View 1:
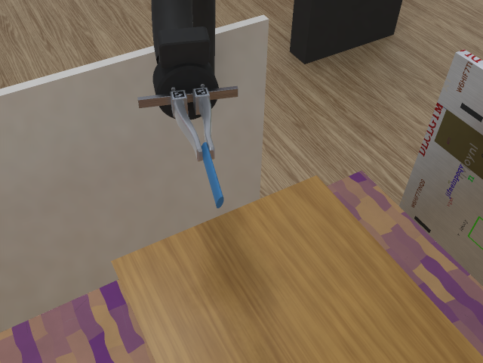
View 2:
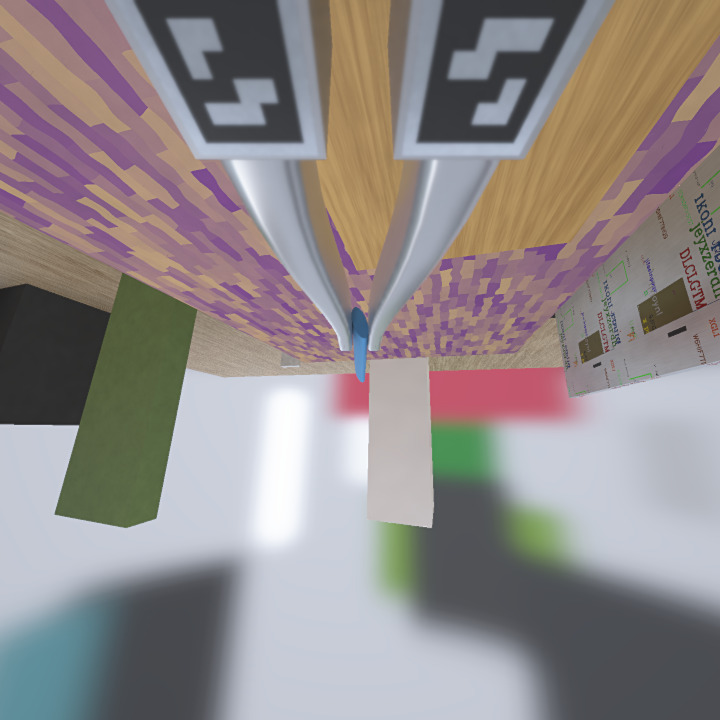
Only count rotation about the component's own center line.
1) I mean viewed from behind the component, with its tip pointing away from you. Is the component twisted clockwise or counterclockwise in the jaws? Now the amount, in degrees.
Counterclockwise, 16.6°
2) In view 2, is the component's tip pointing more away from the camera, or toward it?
Away
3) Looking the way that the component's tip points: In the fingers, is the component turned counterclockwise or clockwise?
Counterclockwise
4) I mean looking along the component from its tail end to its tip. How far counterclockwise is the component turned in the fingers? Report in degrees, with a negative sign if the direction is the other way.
16.6
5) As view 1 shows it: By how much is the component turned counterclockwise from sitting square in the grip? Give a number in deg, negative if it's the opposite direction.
-16.6
